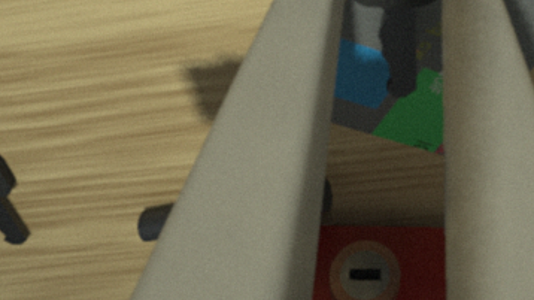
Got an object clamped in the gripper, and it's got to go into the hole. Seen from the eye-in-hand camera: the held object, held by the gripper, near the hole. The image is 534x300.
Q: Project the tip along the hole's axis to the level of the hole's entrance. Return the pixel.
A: (389, 224)
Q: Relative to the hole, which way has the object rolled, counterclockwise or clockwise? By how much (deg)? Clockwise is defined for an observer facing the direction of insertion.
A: Clockwise, 2 deg
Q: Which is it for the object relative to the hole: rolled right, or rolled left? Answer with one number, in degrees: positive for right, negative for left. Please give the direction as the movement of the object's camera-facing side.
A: -2
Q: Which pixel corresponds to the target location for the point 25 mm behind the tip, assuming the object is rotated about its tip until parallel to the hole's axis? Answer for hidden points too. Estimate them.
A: (405, 24)
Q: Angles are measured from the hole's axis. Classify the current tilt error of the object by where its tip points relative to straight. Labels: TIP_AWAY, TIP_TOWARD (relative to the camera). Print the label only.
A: TIP_TOWARD
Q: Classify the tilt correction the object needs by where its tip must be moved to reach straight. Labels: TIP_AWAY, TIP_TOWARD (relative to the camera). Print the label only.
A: TIP_AWAY
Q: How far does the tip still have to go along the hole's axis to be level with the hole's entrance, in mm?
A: 65 mm
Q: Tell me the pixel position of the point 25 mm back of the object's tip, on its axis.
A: (396, 20)
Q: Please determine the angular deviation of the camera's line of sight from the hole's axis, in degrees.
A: 25 deg
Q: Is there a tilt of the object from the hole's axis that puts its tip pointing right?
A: Yes
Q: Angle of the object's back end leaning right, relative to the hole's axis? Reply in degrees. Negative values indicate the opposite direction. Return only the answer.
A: -5
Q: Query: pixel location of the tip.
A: (399, 93)
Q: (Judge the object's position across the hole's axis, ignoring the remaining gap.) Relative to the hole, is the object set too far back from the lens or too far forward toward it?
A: Too far back from the lens, 16 mm.
